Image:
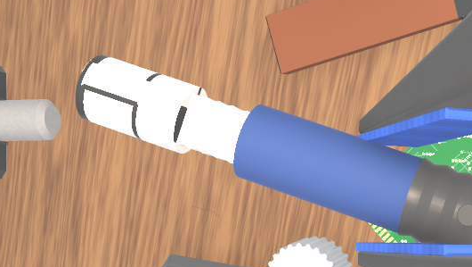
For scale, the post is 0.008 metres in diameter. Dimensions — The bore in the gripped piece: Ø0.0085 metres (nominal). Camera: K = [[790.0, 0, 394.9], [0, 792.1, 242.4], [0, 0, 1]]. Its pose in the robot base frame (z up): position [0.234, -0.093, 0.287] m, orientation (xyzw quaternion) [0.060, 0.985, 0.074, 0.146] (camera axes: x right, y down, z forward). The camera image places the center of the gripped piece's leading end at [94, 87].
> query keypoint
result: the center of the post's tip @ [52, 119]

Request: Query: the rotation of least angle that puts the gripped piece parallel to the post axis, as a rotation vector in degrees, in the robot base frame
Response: [-3, -2, 19]
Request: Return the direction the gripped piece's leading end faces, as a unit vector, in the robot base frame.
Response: [0.89, -0.44, 0.09]
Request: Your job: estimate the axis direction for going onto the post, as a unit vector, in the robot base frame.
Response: [0.98, -0.12, 0.13]
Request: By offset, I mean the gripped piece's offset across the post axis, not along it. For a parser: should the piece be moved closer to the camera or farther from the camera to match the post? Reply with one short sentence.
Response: It should be moved closer to the camera.
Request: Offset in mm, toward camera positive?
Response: -6.0 mm
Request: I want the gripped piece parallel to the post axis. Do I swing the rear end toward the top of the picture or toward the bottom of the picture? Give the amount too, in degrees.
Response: 18.9 deg up
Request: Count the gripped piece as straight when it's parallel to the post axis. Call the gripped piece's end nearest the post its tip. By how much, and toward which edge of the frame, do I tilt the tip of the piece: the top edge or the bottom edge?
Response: 18.9° toward the bottom edge
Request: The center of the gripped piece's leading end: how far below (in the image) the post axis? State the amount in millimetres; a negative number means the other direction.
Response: -6.0
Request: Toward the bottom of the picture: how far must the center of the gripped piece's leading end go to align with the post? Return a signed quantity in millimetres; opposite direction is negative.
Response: +6.0
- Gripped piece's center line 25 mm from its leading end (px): [207, 126]
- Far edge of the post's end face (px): [61, 119]
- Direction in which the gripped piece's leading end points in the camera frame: [-0.94, -0.33, 0.12]
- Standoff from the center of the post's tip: 6.2 mm
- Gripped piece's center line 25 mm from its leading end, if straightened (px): [213, 84]
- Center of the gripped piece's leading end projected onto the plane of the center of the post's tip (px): [66, 88]
